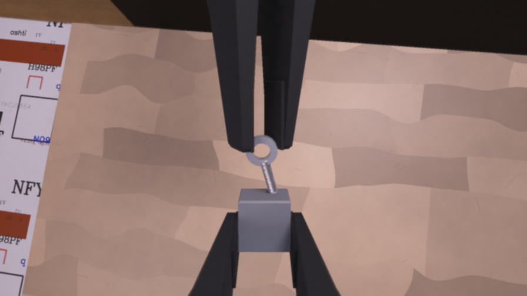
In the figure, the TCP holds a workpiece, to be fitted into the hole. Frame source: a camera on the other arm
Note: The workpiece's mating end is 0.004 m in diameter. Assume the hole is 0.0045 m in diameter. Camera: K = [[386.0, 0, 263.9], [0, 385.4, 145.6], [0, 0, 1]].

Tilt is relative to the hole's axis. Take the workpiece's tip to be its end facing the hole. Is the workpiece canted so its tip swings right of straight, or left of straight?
Right
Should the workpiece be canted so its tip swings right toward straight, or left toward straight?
Left
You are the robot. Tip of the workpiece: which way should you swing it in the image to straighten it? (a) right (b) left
b
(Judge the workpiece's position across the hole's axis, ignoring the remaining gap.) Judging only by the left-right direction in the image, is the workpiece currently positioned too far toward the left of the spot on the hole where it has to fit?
No
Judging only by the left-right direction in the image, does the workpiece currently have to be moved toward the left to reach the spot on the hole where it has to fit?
Yes
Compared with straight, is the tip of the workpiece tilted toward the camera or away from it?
The tip is tilted 13° away from the camera.
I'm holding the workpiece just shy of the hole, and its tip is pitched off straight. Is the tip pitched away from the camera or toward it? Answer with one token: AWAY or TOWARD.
AWAY
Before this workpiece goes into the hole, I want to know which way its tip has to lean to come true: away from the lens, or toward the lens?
Toward the lens
